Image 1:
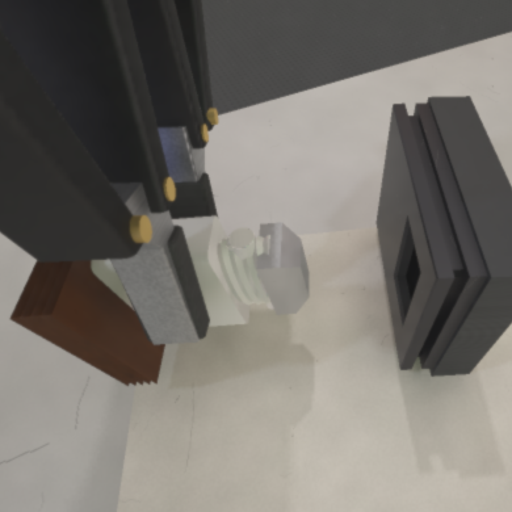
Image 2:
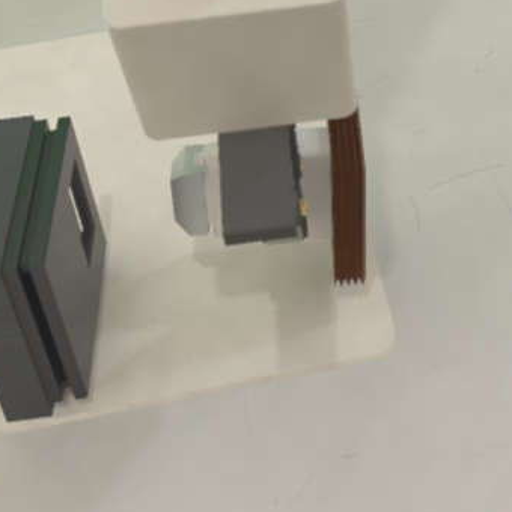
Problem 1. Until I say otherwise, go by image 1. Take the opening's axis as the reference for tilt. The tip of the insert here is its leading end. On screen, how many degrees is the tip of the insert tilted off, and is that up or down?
1.8°, up
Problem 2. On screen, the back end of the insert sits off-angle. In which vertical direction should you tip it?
Up
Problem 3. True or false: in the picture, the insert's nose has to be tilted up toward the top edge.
False
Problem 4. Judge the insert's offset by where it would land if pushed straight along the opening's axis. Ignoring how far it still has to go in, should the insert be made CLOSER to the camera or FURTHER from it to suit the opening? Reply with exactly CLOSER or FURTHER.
FURTHER
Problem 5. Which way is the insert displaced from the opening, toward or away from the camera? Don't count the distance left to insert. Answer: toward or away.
toward
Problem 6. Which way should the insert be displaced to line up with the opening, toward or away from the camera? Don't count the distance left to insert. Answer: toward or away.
away
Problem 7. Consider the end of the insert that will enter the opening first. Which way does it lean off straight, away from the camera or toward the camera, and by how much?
Toward the camera, 4.8°
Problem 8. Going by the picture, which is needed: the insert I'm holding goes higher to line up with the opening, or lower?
lower
